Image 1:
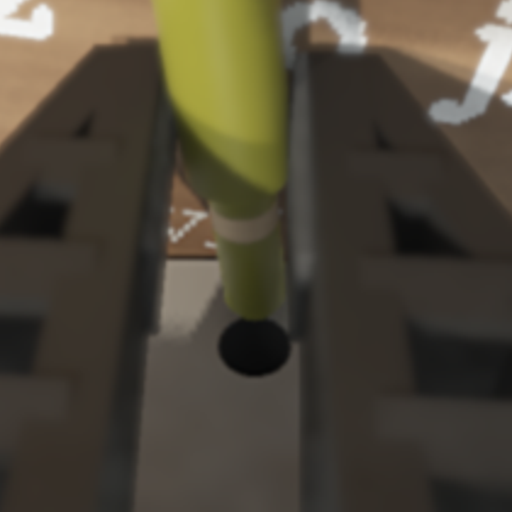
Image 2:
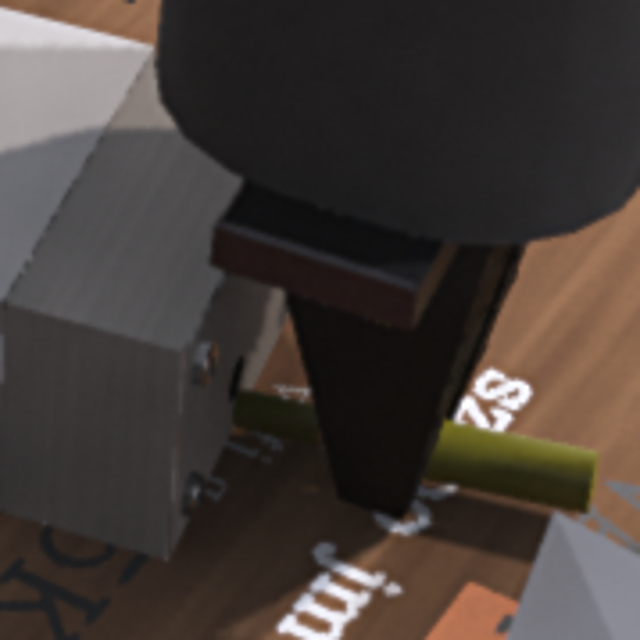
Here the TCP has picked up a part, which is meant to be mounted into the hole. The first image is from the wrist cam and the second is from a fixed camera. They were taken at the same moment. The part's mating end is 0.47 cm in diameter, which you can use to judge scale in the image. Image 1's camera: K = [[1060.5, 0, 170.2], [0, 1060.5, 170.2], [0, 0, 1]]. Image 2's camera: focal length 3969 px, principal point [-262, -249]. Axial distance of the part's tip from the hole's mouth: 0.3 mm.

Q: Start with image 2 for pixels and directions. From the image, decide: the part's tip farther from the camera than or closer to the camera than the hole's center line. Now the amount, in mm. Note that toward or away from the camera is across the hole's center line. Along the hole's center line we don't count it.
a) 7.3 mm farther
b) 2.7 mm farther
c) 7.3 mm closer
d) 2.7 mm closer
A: b
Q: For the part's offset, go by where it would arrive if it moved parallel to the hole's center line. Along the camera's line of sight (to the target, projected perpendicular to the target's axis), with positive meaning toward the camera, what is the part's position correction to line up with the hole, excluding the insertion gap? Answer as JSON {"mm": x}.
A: {"mm": 2.7}
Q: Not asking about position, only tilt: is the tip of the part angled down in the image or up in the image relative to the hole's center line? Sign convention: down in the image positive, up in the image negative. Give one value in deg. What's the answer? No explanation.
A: 4
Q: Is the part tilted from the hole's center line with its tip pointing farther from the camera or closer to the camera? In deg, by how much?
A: 2° closer
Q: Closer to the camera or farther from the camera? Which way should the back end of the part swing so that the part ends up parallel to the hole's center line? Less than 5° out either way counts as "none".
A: none
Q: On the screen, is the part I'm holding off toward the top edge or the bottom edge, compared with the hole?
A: bottom
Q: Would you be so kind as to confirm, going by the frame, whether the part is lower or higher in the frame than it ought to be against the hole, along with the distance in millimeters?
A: Lower, 3.1 mm
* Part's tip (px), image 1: [256, 298]
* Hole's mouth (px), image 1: [254, 345]
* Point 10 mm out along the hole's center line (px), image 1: [253, 261]
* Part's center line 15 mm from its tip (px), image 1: [238, 168]
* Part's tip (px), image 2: [235, 407]
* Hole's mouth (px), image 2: [236, 379]
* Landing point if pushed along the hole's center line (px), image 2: [233, 407]
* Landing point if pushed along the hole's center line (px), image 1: [256, 301]
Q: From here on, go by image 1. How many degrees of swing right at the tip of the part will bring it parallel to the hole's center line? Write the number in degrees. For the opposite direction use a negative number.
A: -4
